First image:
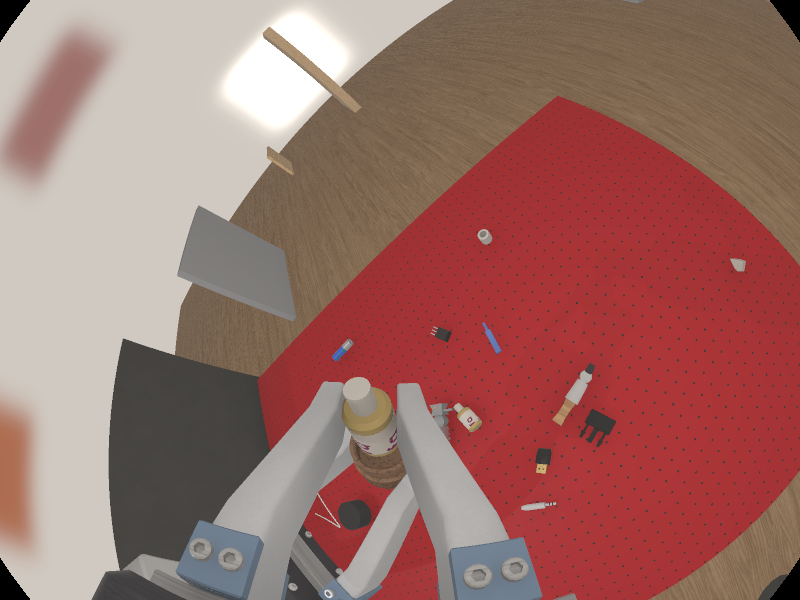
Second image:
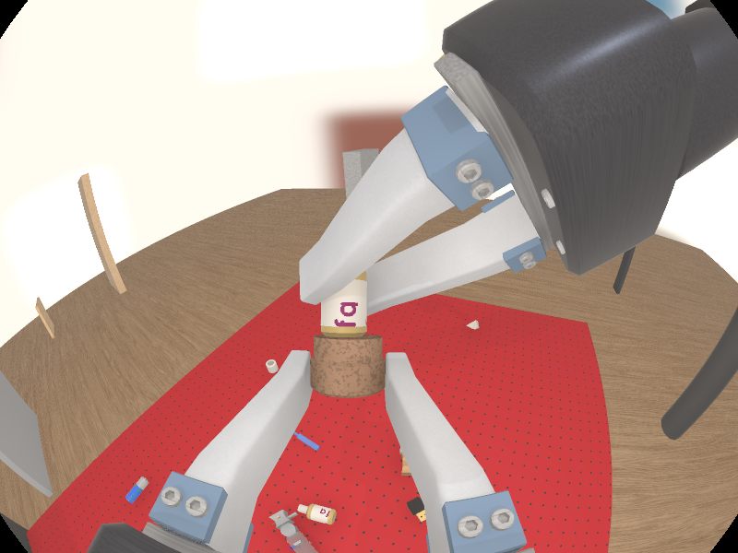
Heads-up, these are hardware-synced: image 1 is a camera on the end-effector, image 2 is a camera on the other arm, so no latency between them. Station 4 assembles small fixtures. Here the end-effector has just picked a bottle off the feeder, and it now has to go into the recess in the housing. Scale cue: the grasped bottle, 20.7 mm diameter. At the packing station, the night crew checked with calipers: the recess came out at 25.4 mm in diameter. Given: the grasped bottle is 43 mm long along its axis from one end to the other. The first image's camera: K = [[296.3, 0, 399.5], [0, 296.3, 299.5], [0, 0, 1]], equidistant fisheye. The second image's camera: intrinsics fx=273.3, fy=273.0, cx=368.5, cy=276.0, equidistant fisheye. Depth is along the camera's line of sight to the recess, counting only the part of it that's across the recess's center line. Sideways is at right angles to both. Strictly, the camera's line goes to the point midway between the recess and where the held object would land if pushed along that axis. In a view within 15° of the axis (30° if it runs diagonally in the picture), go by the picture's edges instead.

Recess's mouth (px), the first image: (381, 442)
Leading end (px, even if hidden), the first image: (380, 438)
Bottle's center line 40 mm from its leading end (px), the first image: (358, 392)
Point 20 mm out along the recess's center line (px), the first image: (372, 423)
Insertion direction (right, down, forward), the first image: [0.14, 0.77, 0.62]
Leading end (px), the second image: (343, 335)
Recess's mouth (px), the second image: (348, 336)
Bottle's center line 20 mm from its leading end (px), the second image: (344, 291)
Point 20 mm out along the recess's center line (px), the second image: (348, 292)
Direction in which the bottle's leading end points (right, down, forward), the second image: [-0.01, 0.99, -0.13]
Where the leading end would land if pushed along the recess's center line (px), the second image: (343, 336)
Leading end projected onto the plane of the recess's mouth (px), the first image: (380, 438)

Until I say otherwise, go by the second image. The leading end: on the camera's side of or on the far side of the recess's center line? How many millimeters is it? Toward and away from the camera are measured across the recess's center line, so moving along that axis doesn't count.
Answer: Far side, 1.2 mm

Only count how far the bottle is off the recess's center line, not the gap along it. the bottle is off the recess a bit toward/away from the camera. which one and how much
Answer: away, 1.2 mm

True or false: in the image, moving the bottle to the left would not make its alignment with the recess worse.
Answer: False

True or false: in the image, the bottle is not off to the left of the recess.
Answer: False

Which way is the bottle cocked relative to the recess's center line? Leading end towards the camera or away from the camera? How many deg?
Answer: 0 degrees

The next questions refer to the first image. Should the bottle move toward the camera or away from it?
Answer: toward

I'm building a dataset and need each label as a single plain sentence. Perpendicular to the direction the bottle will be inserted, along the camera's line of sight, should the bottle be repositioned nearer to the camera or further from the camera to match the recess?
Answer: It should be repositioned nearer to the camera.
